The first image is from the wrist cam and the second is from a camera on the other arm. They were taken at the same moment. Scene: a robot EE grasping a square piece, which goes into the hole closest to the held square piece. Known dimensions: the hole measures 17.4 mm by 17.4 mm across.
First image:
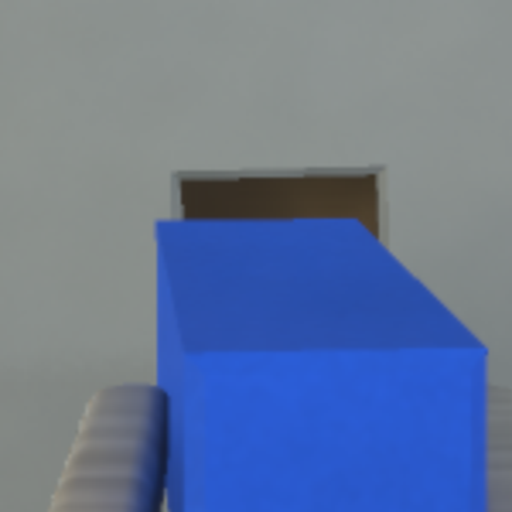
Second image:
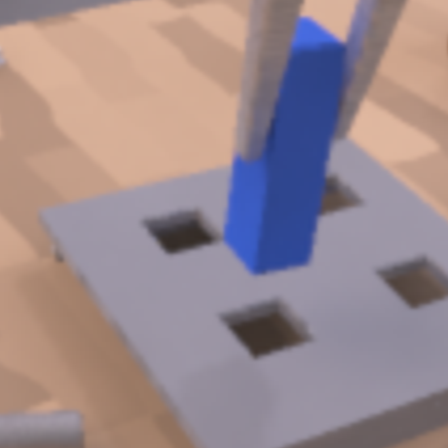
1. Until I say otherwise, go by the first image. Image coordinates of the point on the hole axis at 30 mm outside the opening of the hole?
[289, 334]
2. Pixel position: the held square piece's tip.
[255, 316]
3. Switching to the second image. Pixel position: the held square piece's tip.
[265, 255]
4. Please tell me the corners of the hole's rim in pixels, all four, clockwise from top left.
[220, 315], [280, 298], [315, 337], [254, 356]
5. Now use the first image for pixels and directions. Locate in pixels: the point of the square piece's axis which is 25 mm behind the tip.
[283, 379]
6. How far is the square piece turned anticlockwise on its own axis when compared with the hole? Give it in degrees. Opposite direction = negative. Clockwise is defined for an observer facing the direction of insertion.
-1
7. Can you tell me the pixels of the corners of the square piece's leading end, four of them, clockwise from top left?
[169, 232], [340, 230], [340, 399], [169, 402]
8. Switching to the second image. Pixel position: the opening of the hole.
[267, 326]
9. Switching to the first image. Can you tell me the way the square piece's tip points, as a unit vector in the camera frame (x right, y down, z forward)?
[-0.10, -0.08, 0.99]
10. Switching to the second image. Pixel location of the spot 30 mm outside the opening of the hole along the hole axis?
[277, 225]
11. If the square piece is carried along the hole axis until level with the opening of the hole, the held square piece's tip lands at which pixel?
[259, 328]
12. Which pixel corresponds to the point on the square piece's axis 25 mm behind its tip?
[280, 162]
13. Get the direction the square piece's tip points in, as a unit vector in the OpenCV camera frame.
[-0.05, 0.82, 0.57]
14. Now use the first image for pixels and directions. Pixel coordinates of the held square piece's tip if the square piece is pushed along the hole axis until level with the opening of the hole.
[253, 276]
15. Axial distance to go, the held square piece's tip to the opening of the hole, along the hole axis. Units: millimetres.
22 mm
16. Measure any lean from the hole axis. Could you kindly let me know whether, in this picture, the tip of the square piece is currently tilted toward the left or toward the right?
The tip is tilted toward the left.
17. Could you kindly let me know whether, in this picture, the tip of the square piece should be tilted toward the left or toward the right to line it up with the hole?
The tip should be tilted toward the right.
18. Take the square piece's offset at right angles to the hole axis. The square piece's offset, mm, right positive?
-2 mm
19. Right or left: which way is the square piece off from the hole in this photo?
It's off to the left.
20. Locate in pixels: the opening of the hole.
[281, 276]
